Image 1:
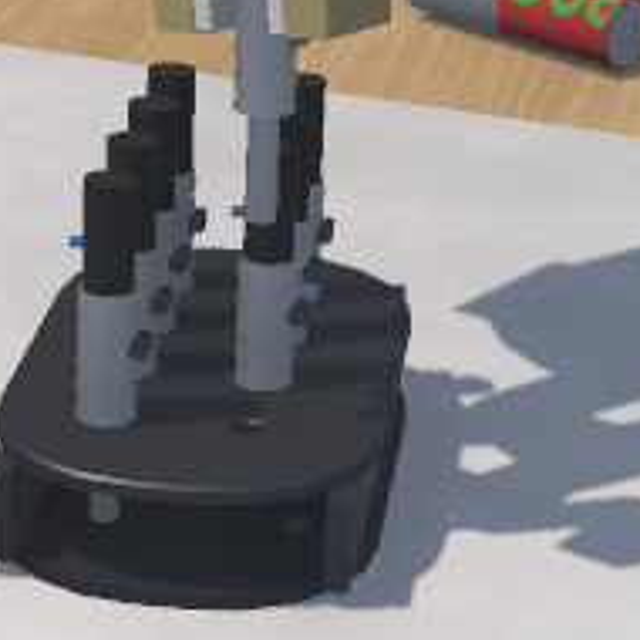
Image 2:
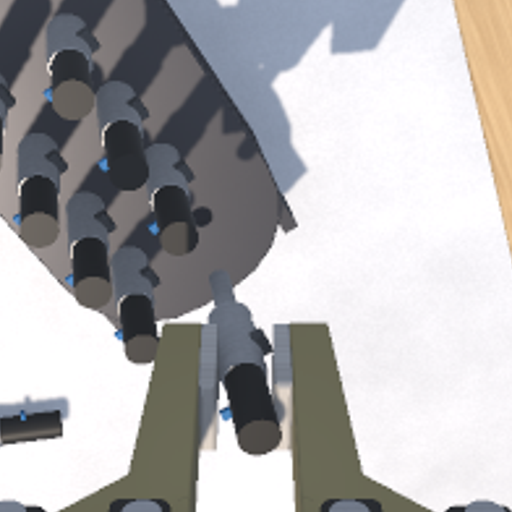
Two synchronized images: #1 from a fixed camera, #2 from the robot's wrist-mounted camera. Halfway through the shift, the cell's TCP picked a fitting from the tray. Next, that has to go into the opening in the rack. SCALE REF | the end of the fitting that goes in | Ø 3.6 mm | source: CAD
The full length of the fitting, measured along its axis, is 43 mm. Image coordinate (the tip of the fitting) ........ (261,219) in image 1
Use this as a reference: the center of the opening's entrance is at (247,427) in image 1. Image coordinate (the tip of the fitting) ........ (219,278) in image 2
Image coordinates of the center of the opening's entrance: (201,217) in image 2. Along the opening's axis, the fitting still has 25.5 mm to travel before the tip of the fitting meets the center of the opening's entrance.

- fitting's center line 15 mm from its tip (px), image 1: (264,93)
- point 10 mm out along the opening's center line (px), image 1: (250,348)
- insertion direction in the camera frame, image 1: [-0.04, 0.93, 0.37]
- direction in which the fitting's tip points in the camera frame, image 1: [-0.03, 0.94, 0.35]
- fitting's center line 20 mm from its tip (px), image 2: (235,344)
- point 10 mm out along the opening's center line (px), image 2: (209,242)
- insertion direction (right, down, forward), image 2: [-0.17, -0.53, 0.83]
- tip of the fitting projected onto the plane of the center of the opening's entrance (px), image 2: (199,209)
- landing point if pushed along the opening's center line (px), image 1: (252,421)
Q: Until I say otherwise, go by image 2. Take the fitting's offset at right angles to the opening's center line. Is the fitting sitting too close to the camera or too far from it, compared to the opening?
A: Too close
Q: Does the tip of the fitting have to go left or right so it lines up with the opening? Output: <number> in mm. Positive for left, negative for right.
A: -0.1
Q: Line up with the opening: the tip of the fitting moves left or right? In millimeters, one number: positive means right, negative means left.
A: 0.1
